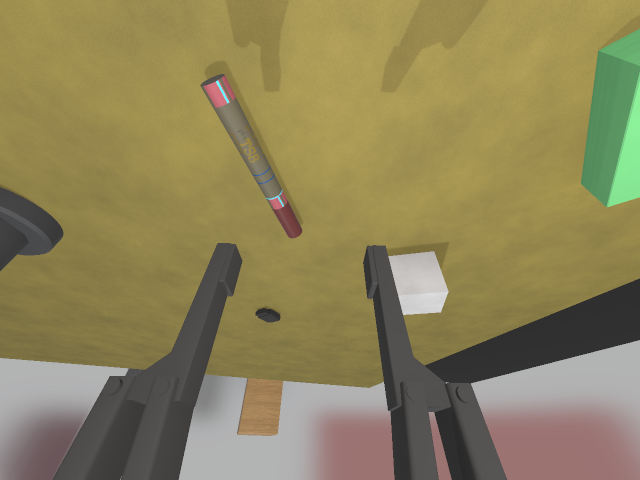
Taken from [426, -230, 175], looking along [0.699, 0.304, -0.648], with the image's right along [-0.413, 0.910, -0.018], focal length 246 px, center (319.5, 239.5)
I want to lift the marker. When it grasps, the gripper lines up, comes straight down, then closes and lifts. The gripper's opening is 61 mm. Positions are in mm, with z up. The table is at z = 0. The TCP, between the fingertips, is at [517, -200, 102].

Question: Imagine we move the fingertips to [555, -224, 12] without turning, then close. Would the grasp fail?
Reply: Yes

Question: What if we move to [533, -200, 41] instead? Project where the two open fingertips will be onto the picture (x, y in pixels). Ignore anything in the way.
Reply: [255, 194] and [343, 195]

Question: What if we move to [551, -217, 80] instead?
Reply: [209, 246] and [307, 247]

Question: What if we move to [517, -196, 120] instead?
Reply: [240, 286] and [377, 288]

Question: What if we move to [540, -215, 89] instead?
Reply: [212, 248] and [318, 250]

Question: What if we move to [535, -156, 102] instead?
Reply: [308, 288] and [411, 290]

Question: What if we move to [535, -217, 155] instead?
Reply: [154, 377] and [315, 380]

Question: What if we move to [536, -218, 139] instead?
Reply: [168, 335] and [312, 338]

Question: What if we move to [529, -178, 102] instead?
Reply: [275, 274] and [387, 276]
